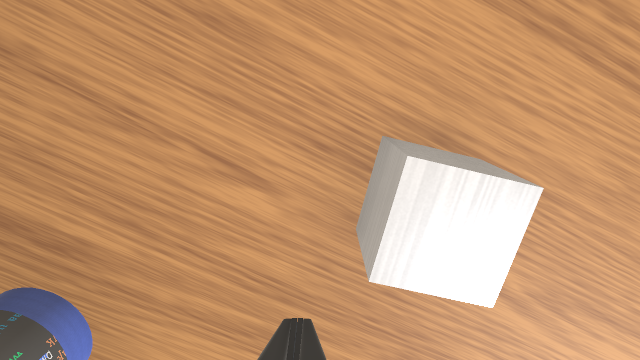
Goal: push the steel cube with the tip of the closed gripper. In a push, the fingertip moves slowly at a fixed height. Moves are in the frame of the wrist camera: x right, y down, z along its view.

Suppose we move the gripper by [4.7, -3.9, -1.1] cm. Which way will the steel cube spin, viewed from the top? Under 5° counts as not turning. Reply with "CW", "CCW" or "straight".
CCW

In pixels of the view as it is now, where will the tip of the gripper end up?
[421, 231]

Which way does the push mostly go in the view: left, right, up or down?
right

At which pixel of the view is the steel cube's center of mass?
[431, 212]

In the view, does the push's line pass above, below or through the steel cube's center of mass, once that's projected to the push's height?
Below it
